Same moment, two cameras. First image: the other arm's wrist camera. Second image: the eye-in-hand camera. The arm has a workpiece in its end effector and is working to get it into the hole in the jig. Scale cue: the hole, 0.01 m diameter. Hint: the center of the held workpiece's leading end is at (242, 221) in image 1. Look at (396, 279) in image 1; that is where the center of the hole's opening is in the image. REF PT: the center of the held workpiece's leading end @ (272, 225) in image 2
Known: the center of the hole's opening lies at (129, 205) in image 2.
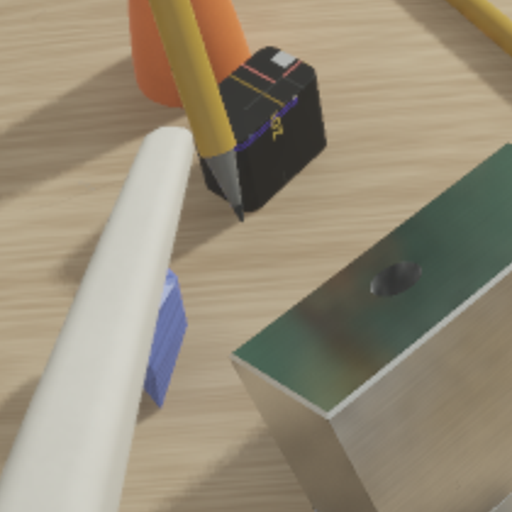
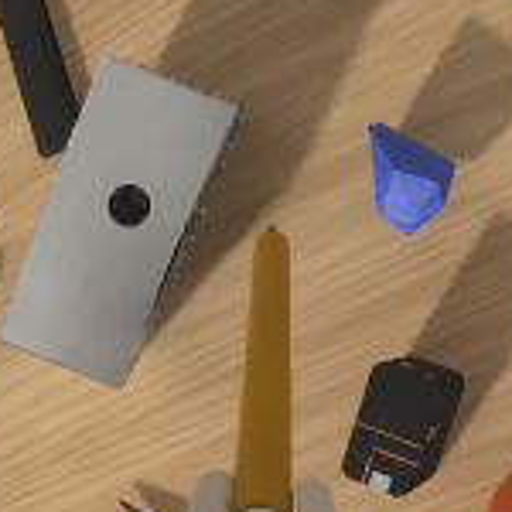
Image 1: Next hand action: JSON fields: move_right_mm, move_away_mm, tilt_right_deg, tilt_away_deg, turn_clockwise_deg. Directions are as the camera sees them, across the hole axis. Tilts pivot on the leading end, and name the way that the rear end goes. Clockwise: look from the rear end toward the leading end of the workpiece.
{"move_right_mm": 21.3, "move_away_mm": -25.7, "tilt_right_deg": -7, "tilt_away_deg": -8, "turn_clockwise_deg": 0}
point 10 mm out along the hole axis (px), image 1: (376, 235)
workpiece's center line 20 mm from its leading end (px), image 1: (210, 126)
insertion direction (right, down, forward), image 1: [0.33, 0.83, 0.45]
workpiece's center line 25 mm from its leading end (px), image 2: (270, 262)
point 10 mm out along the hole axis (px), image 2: (122, 210)
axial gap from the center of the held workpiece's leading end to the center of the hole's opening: 0.011 m
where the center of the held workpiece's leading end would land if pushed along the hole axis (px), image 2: (273, 219)
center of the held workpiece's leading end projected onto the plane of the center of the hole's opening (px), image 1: (264, 266)
